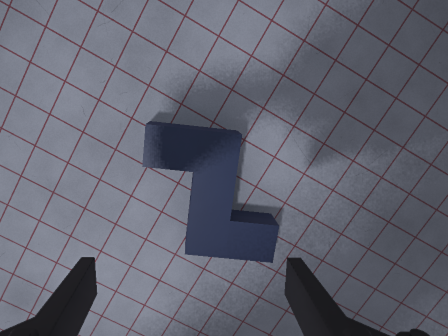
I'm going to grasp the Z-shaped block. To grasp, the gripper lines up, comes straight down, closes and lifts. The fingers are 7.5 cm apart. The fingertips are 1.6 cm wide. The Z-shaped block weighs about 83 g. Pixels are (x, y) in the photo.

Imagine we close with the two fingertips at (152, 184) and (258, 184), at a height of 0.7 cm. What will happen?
It's held firmly, and lifts cleanly.
